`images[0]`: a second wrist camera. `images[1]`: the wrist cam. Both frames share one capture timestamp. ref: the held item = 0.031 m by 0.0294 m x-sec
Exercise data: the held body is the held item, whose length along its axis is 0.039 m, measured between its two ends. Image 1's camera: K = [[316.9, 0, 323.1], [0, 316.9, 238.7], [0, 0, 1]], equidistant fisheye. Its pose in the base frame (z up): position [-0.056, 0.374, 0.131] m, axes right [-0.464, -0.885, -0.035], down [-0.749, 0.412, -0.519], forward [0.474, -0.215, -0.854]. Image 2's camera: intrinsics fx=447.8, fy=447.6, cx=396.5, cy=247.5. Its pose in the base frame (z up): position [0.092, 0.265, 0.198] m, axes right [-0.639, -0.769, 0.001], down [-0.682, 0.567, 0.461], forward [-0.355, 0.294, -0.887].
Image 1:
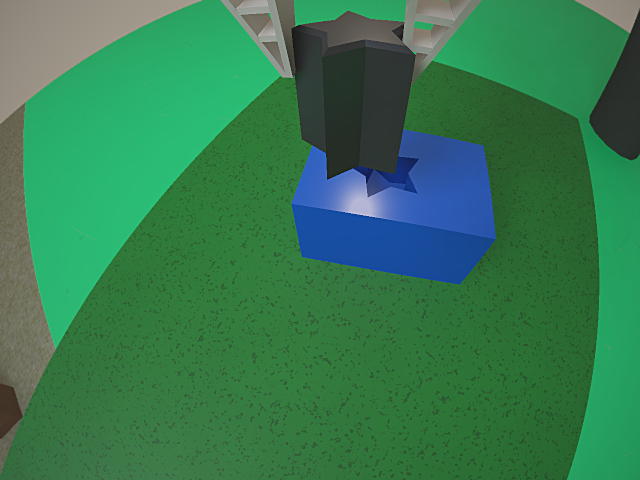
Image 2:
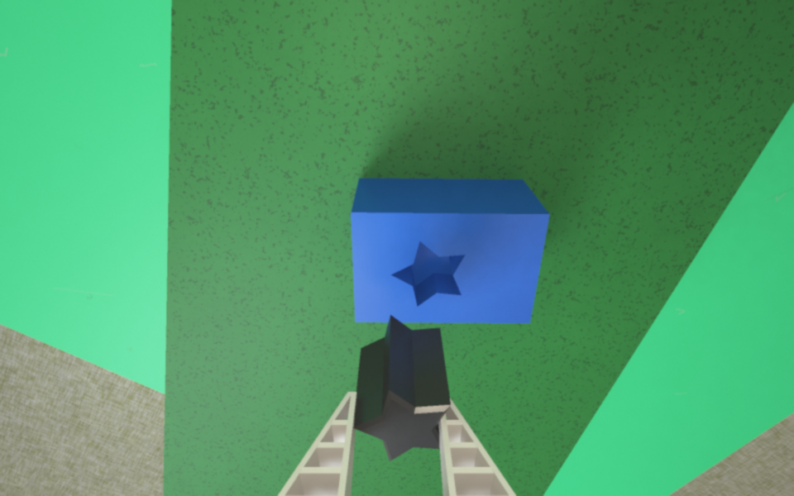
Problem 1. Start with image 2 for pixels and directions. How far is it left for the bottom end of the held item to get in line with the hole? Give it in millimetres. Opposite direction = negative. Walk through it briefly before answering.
Leading end at [404, 345], hole at [430, 275]
Gap along the axis ≈ 24.1 mm
Pushed straight in, it lands at [403, 308]
Its miss has a component of 30.1 px left
Scale that way ≈ 2.4 px/mm
Offset = 30.1 / 2.4 = 12.5 mm
=> -12.5
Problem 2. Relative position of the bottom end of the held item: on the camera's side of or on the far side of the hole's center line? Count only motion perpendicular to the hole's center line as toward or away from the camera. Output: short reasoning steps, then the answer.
Image 2: leading end at [404, 345], hole at [430, 275]
Image 1: leading end at [353, 148], hole at [385, 169]
Let g be the gap along the axis, d the offset away from image 2's camera, and s the offset to the right in image 2
s ≈ -12.6 mm
In image 2 it looks 25.2 mm out along the axis: 0.52 g + 0.85 d + 0.06 s = 25.2
In image 1 it looks 4.9 mm out along the axis: 0.7 g - 0.71 d + 0.08 s = 4.9
Solving: g = 24.3 mm, d = 15.7 mm
=> Far side
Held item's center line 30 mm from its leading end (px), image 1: [357, 60]
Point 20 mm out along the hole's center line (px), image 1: [391, 130]
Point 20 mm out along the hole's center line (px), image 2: [434, 303]
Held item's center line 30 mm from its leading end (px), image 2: [405, 407]
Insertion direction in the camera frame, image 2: [0.00, -0.46, 0.89]
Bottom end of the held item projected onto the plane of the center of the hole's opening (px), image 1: [351, 197]
